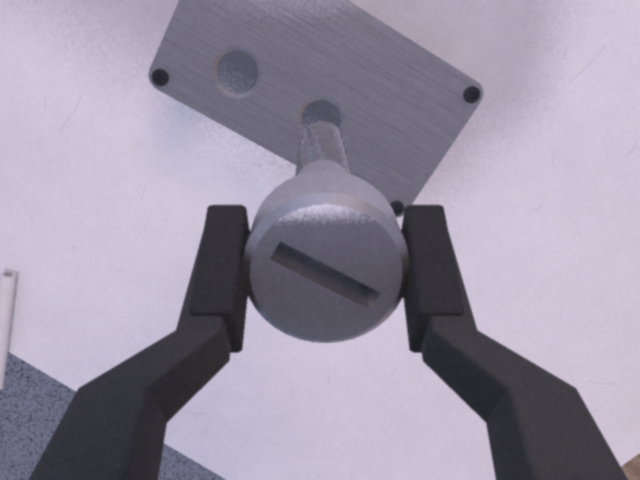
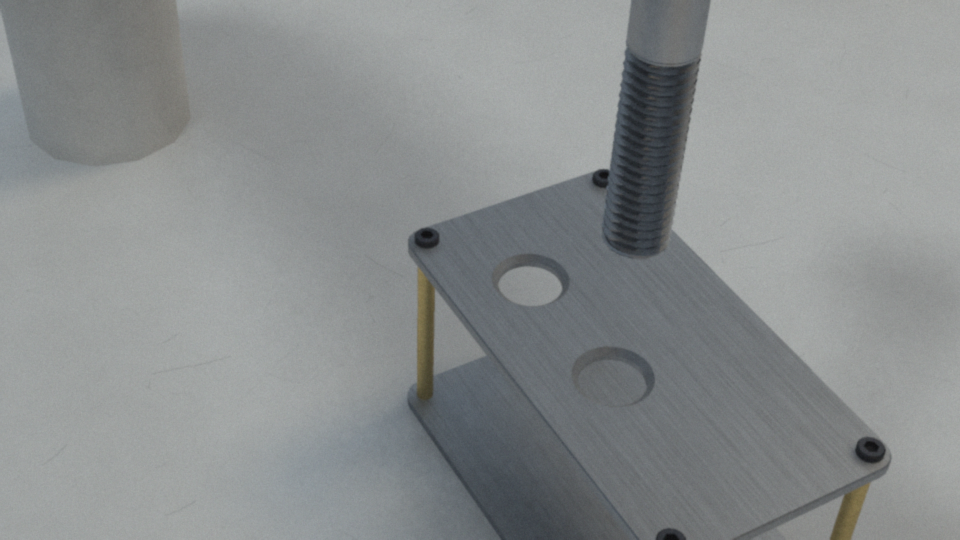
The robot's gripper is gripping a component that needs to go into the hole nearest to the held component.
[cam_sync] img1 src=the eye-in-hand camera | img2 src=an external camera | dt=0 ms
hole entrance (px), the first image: [321, 120]
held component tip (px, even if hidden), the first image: [321, 142]
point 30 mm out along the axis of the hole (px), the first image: [321, 136]
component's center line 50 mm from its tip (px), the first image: [323, 186]
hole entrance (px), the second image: [613, 376]
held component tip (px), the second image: [635, 238]
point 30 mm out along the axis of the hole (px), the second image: [625, 287]
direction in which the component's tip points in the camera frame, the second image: [-0.04, 0.74, 0.67]
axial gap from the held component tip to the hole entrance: 44.6 mm
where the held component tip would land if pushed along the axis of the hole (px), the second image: [615, 374]
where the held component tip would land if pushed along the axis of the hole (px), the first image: [321, 118]
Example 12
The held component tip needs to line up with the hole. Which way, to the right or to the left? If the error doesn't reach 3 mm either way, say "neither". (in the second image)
neither
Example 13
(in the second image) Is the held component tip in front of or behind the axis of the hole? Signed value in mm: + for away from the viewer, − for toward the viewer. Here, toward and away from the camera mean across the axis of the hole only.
0.8
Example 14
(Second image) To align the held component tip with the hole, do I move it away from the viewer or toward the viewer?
toward
